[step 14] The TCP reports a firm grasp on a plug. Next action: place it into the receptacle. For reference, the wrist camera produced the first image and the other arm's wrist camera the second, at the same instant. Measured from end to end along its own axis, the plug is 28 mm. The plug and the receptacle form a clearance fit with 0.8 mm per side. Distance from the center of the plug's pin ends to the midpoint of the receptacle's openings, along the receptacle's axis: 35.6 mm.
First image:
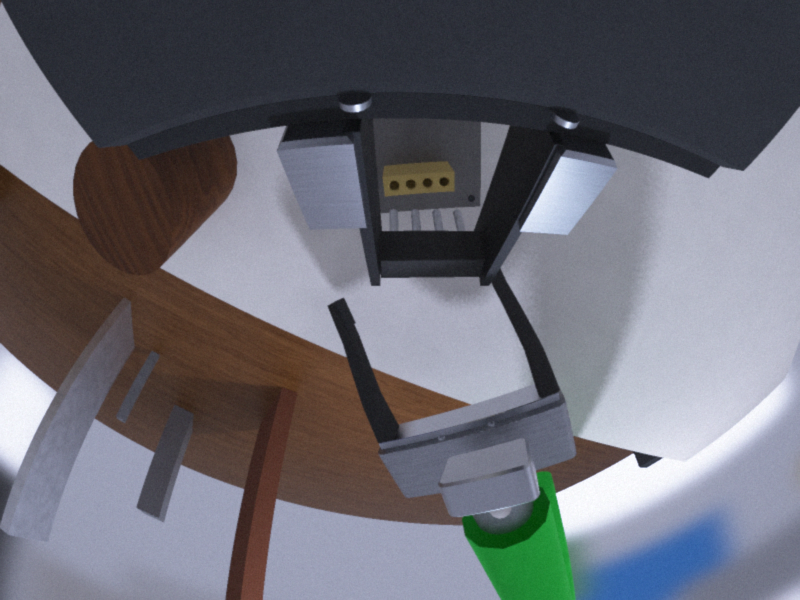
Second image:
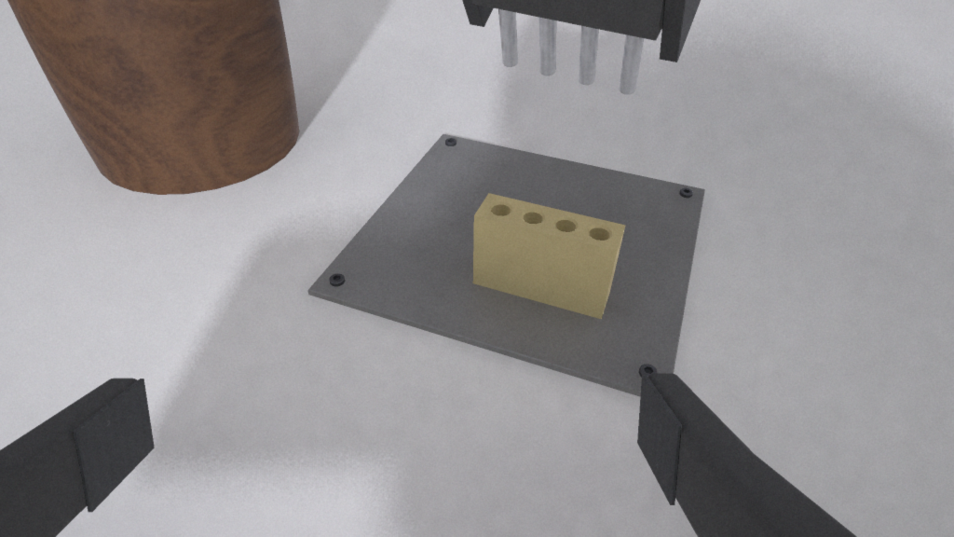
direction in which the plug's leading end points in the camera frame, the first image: [-0.03, -0.83, 0.56]
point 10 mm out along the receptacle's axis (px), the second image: (553, 184)
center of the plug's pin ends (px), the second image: (567, 75)
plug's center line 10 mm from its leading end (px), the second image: (568, 30)
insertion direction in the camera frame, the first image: [-0.01, -0.63, 0.78]

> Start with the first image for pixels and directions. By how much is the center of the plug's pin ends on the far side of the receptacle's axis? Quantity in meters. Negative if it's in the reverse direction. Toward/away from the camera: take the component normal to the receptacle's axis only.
0.0002
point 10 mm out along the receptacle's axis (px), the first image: (420, 190)
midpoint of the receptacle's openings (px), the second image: (549, 220)

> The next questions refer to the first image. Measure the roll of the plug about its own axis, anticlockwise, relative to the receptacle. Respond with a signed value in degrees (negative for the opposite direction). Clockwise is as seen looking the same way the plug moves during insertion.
-5

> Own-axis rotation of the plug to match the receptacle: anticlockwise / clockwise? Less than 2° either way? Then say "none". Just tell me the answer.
anticlockwise
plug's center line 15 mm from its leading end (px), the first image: (429, 240)
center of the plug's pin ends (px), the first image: (425, 212)
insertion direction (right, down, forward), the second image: [-0.02, 0.74, 0.67]
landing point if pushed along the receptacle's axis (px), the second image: (549, 220)
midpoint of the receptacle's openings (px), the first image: (419, 183)

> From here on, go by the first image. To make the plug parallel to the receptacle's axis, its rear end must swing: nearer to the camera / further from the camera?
nearer

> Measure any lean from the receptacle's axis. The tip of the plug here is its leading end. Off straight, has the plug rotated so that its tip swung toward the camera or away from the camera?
Toward the camera
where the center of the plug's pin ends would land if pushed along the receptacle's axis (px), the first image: (419, 184)
